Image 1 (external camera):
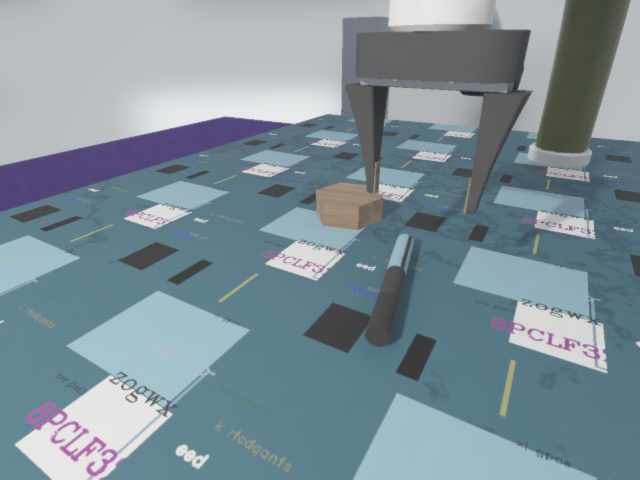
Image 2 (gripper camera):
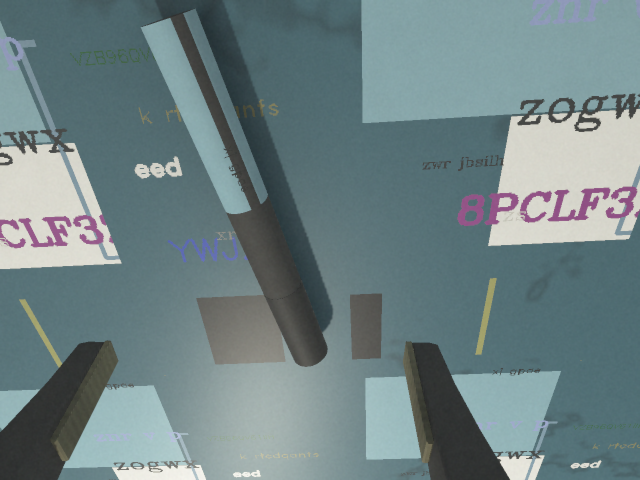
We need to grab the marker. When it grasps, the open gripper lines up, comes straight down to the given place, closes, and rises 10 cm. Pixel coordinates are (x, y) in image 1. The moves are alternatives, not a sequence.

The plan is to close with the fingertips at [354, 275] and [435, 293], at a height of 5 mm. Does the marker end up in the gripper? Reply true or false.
true

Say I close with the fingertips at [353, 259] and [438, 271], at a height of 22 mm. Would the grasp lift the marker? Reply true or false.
false

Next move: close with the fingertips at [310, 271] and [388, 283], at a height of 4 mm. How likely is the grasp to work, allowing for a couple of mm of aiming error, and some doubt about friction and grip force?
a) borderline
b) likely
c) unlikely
c

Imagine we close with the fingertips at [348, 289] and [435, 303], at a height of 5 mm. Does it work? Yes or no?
Yes

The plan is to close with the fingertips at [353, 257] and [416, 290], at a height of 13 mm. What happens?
It slips out of the fingers as they lift.

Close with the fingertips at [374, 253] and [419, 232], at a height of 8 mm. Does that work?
No.

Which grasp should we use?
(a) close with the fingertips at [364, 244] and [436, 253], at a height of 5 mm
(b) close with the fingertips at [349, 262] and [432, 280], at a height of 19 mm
(a)

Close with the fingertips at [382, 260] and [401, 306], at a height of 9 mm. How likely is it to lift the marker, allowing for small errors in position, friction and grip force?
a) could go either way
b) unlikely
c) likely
a
